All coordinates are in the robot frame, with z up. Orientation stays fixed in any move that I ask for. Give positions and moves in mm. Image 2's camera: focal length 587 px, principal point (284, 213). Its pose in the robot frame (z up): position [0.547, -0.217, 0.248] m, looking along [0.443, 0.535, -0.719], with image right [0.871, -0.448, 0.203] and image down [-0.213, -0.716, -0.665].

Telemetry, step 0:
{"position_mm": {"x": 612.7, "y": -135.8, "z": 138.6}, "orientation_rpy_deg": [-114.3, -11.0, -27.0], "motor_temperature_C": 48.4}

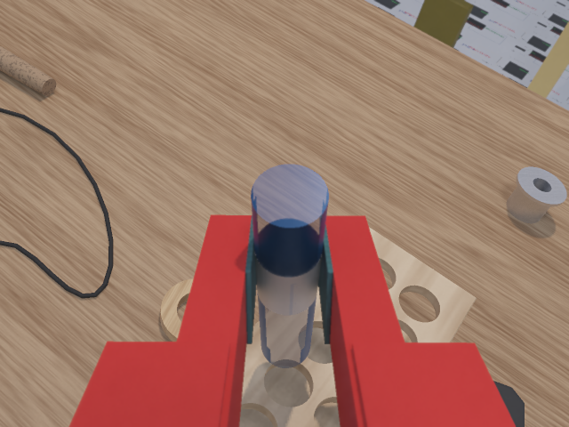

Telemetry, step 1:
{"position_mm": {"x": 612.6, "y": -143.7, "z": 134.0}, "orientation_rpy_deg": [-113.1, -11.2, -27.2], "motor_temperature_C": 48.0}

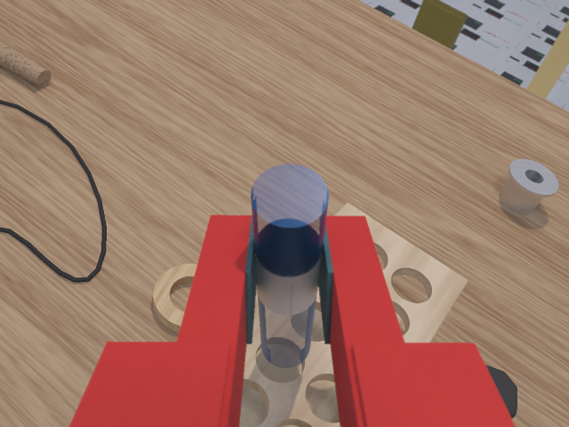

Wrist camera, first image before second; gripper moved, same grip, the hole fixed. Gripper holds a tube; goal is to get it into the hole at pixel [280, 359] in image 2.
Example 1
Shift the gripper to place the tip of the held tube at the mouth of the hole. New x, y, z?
{"x": 612.4, "y": -144.1, "z": 125.5}

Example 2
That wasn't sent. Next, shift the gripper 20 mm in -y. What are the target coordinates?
{"x": 612.6, "y": -163.7, "z": 134.0}
